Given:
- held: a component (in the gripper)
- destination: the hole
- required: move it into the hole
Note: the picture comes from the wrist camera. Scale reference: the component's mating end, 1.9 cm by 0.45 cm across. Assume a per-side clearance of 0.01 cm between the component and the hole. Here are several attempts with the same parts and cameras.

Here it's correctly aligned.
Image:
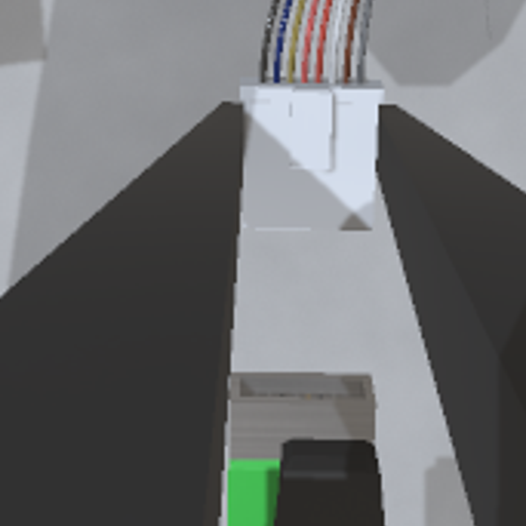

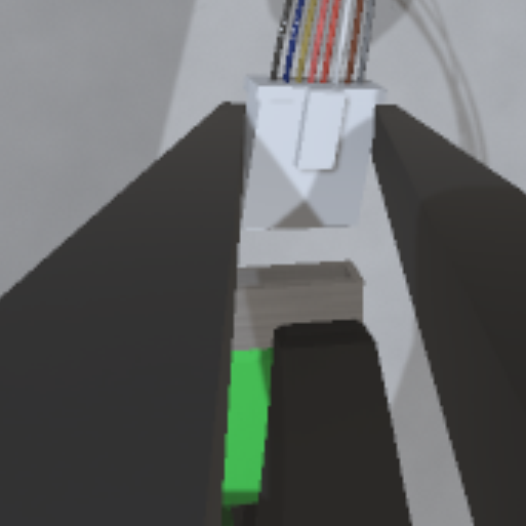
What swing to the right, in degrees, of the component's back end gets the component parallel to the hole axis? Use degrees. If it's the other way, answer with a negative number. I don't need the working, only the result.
-8
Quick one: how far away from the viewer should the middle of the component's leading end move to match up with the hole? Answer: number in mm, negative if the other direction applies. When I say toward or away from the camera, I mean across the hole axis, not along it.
5
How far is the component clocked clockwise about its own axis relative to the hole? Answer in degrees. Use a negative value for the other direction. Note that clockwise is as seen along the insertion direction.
-13
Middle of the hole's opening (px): (288, 275)

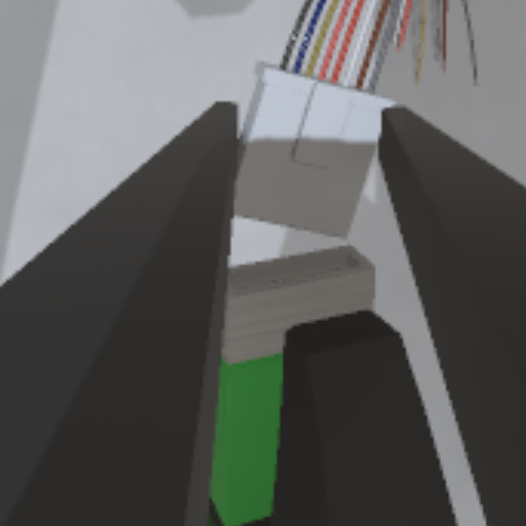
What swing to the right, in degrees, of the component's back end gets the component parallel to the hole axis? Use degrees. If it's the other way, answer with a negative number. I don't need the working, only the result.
-16
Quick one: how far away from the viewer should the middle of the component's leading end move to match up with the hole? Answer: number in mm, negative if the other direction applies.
-7
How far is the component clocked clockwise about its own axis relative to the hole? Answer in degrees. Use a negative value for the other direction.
8
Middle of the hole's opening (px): (293, 269)

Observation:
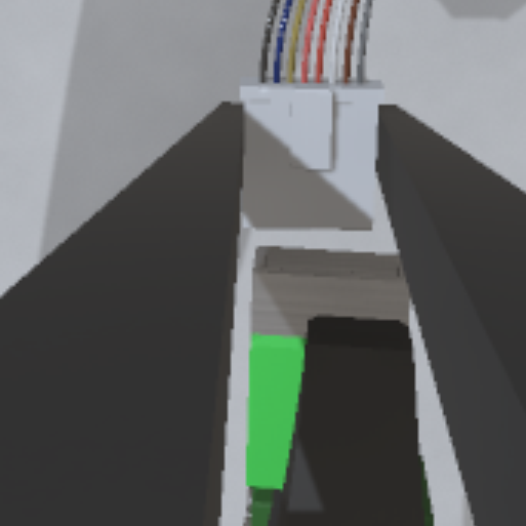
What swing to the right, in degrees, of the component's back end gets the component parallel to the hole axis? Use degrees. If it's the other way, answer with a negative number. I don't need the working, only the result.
1
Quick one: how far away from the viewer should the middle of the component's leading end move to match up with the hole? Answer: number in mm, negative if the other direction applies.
-5
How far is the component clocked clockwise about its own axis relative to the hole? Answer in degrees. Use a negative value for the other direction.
-4
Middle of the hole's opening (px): (331, 263)

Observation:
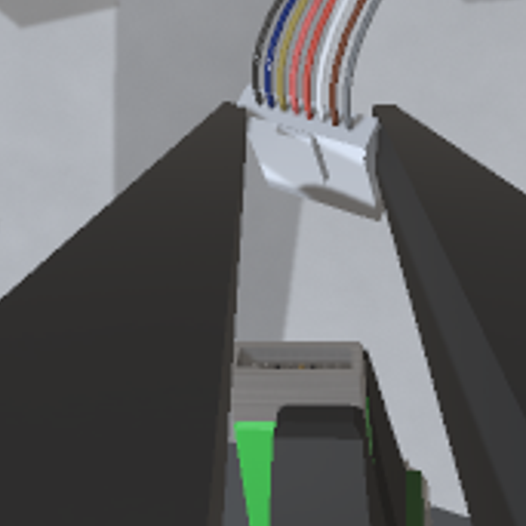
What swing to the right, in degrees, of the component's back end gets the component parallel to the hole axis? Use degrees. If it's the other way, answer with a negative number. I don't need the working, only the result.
7
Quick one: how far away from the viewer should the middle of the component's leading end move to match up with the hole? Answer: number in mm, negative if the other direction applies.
-3
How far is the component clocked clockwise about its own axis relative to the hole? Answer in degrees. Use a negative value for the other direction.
23
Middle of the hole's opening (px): (294, 358)

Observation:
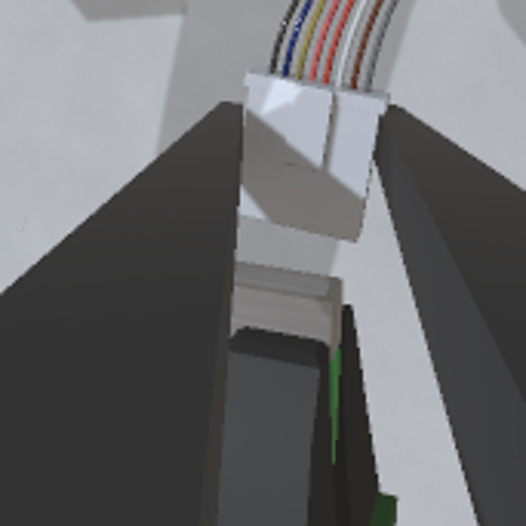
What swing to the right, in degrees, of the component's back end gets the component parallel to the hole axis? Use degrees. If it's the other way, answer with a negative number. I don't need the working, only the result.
-6
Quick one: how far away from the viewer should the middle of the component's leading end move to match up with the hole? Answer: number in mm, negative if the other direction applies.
-1
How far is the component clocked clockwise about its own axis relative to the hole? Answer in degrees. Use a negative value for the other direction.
-3
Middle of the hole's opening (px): (265, 278)

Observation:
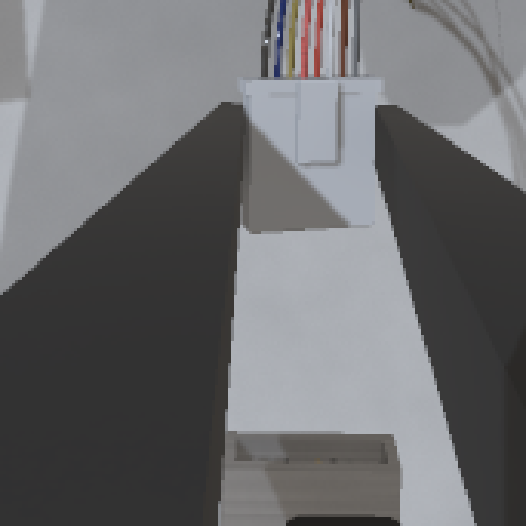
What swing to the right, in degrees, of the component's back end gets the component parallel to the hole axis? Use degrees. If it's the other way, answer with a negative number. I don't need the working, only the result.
0
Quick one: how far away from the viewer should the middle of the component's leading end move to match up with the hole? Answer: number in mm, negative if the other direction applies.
-18
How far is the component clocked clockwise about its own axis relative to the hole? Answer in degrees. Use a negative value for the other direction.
-16
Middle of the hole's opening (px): (310, 450)

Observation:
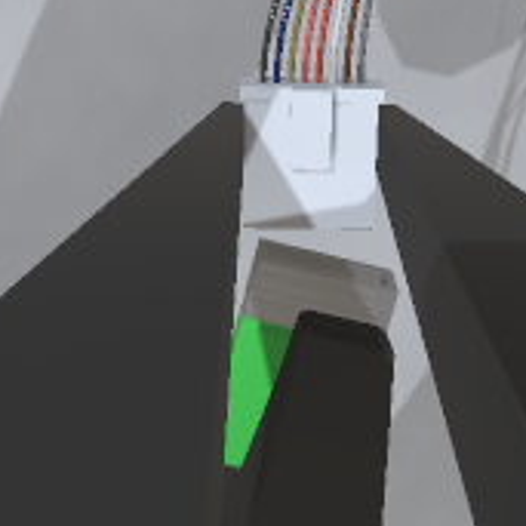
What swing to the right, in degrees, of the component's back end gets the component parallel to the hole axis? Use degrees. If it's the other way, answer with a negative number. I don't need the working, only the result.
13
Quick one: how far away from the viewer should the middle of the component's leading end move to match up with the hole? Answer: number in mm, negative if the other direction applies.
6
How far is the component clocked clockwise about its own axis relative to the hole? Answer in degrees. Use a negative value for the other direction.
0
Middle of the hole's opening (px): (327, 265)
